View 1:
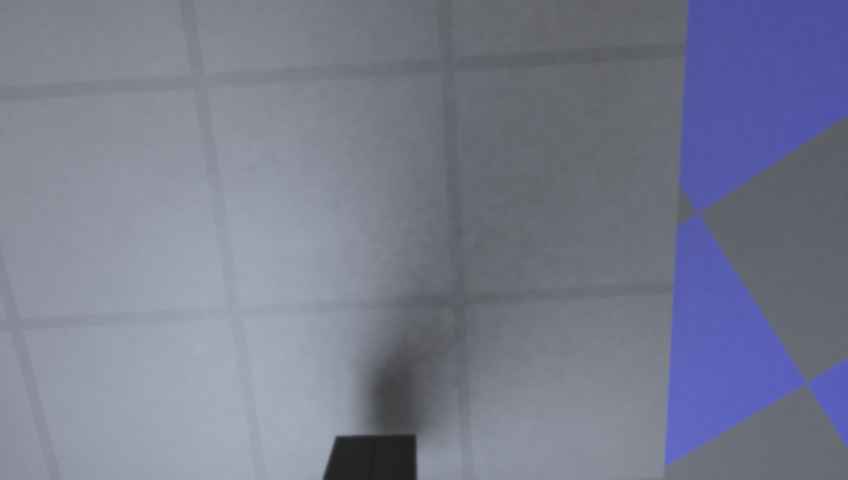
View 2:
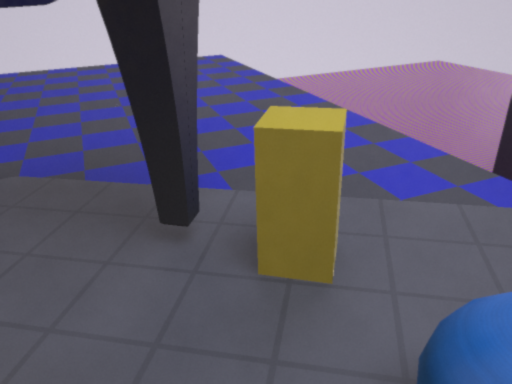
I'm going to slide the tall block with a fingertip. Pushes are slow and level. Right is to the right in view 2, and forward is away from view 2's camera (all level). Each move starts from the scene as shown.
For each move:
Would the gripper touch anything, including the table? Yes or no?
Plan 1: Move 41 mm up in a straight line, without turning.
No
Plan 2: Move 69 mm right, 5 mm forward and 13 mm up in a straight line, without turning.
Yes
